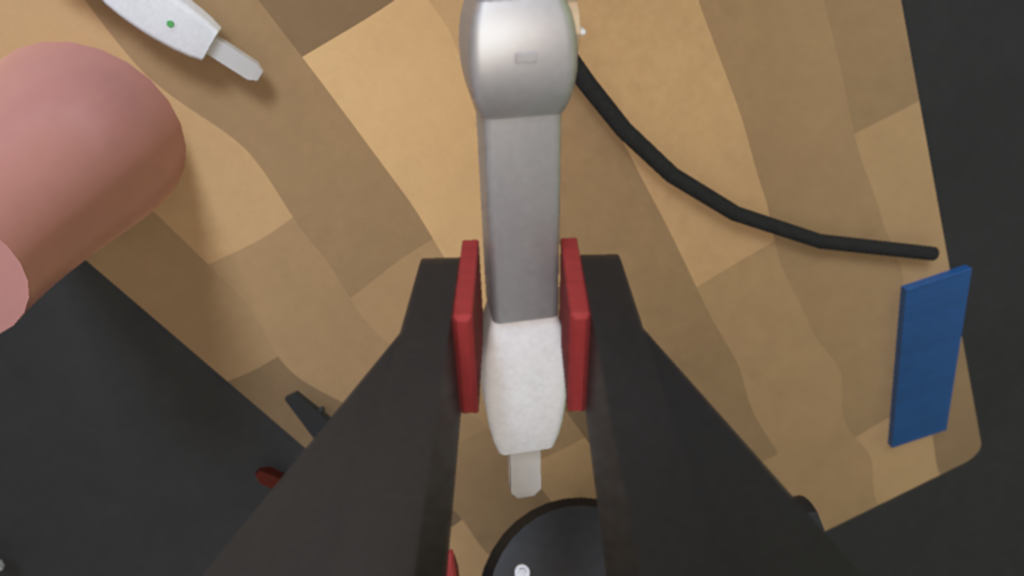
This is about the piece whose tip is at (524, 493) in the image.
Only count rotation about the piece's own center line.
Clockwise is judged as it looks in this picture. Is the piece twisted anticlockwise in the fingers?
Yes
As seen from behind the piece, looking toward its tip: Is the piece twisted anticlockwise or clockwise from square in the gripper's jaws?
Anticlockwise
